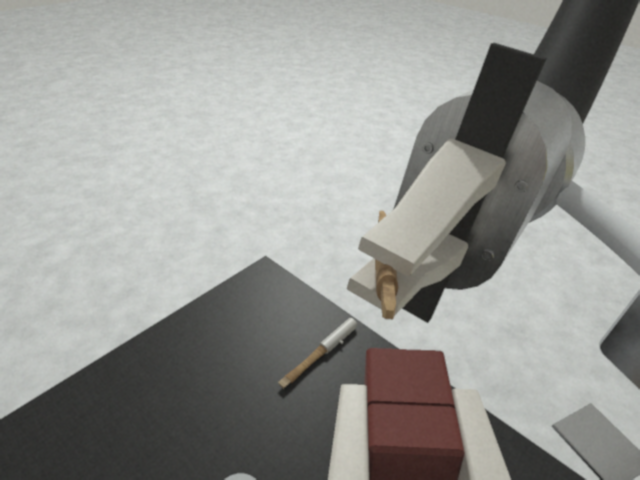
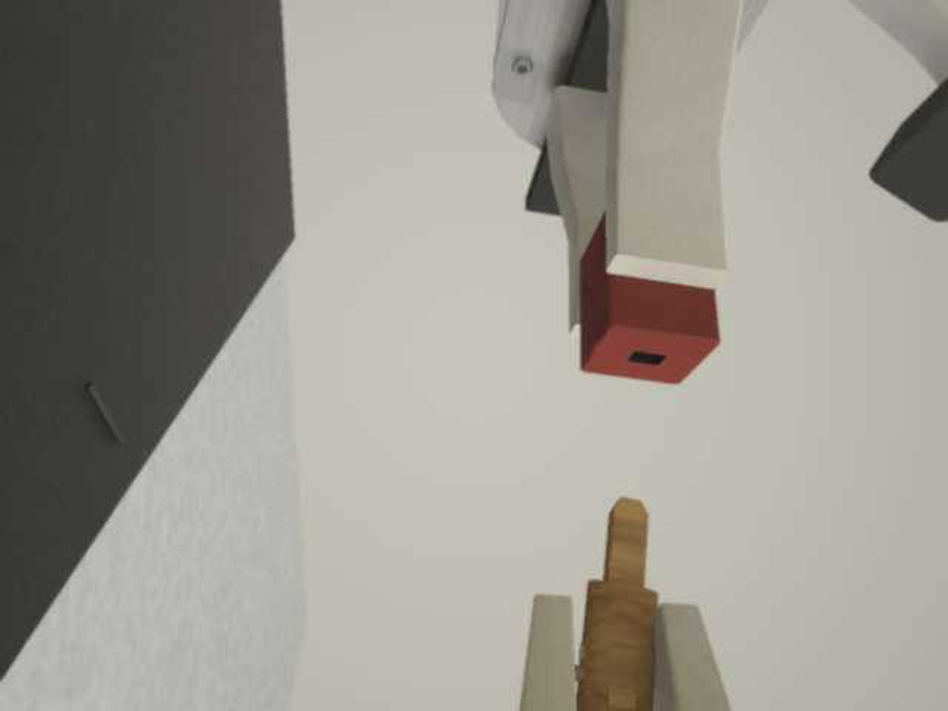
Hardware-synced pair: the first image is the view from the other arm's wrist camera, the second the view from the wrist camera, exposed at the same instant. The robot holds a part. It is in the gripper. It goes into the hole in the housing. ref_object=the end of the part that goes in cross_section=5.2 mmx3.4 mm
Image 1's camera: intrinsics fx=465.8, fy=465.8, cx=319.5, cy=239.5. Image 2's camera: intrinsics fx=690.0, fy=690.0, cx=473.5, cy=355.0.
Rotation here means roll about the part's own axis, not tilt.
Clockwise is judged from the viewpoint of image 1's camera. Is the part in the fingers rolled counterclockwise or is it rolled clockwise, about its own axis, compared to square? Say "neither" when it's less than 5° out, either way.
Counterclockwise
